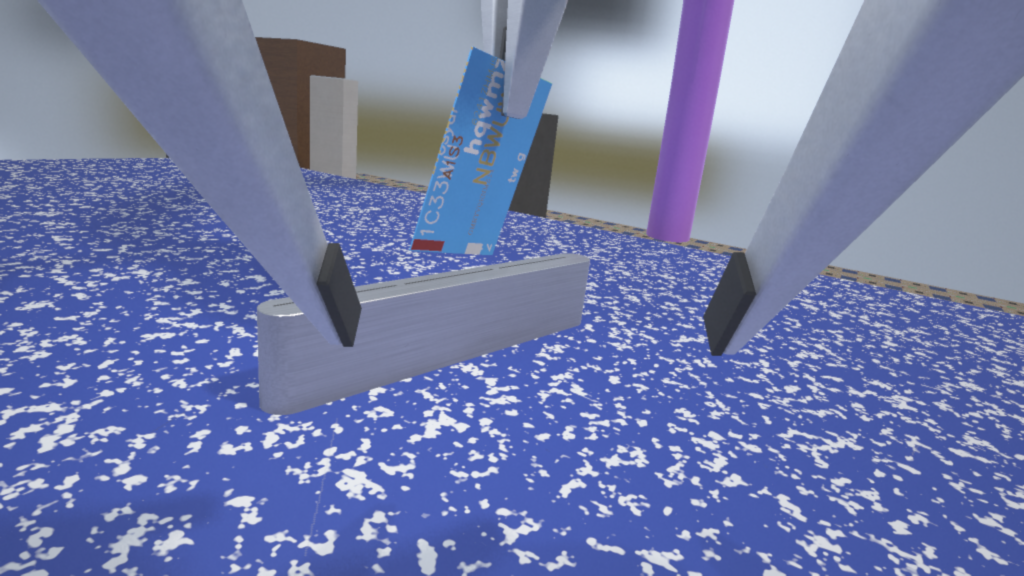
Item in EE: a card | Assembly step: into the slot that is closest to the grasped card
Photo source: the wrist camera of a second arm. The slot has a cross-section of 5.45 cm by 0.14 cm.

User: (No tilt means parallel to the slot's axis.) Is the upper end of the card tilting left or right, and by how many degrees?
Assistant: Right, 13 degrees
